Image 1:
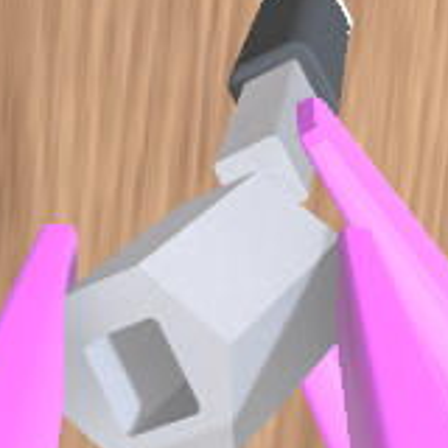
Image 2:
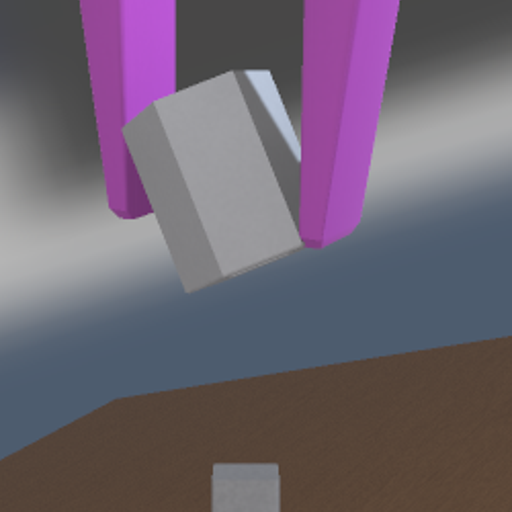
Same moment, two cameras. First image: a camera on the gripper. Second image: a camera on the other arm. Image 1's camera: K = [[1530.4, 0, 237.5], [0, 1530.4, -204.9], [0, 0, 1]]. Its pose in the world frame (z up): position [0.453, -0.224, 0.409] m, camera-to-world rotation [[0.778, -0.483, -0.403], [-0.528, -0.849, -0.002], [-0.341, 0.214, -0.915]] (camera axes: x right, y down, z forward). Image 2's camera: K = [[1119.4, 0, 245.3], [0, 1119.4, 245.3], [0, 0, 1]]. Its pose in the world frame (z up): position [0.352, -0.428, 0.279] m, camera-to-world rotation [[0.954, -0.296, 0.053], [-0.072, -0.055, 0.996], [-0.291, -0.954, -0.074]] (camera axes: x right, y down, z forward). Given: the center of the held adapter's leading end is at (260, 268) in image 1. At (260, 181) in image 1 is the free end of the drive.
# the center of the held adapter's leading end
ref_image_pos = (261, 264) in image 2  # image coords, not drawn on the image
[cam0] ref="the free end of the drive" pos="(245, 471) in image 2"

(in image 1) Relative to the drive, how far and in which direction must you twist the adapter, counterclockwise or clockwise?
Twist it 2.0° clockwise.
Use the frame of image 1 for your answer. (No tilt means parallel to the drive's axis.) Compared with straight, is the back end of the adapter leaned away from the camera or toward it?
Away from the camera
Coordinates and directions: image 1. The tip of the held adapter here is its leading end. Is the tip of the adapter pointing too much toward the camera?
Yes
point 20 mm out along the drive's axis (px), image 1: (246, 235)
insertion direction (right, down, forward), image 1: [0.10, -0.06, 0.99]
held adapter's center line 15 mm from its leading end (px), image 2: (222, 166)
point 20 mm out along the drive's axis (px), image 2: (245, 333)
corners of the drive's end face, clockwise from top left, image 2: (213, 463), (277, 463), (279, 480), (211, 480)
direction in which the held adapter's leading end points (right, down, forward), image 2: [0.37, 0.93, -0.05]
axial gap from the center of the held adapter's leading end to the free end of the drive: 30.1 mm
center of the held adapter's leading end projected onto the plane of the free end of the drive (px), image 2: (261, 473)
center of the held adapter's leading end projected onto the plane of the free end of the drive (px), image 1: (280, 182)
